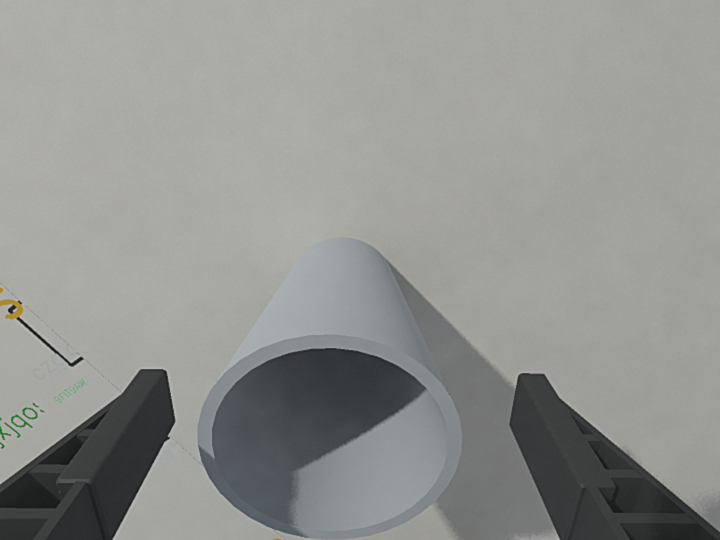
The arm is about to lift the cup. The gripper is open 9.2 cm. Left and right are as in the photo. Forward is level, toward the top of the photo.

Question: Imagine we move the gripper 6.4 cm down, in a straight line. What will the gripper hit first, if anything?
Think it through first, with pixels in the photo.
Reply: Path of the gripper's tip: (343, 398) to (347, 295)
Height above the table: 8.4 cm to 2.0 cm
Nothing is in the way.
Answer: Nothing
